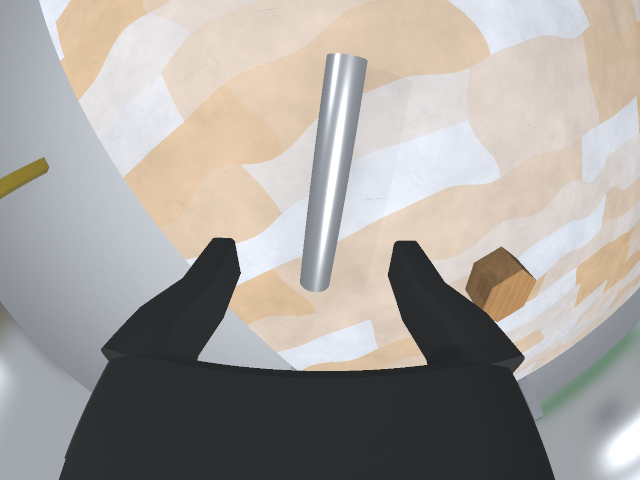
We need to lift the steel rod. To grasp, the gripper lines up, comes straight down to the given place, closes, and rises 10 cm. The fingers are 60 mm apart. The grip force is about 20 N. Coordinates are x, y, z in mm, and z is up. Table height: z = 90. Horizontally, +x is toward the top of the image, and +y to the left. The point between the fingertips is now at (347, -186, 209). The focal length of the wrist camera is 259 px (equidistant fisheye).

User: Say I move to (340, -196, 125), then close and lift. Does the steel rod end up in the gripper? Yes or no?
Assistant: No

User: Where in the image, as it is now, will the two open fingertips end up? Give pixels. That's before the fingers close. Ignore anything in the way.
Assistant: (286, 196) and (374, 198)

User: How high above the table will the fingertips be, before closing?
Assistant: 35 mm

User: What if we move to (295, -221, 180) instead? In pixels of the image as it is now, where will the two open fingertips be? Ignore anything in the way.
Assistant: (325, 302) and (421, 300)

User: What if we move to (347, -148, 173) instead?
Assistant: (191, 219) and (300, 219)
